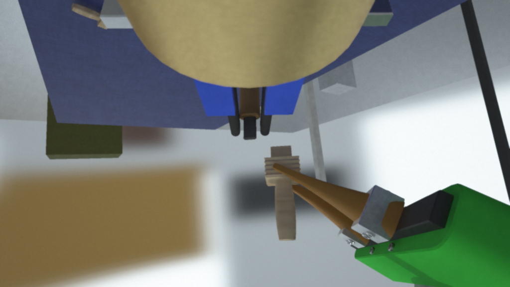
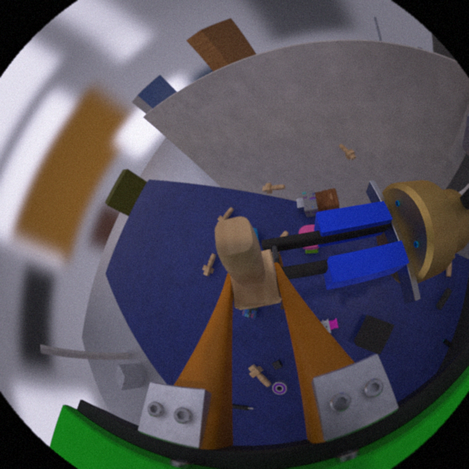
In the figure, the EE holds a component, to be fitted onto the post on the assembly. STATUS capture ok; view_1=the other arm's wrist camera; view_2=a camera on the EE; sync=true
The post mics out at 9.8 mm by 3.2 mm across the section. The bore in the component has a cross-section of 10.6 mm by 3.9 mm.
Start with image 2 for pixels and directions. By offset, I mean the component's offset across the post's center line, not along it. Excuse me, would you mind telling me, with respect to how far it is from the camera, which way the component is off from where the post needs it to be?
Too near the camera
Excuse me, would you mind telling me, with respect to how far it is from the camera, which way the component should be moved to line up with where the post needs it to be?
Farther from the camera
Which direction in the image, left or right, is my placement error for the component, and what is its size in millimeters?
Left, 14.5 mm
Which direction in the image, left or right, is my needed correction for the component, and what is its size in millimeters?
Right, 14.5 mm
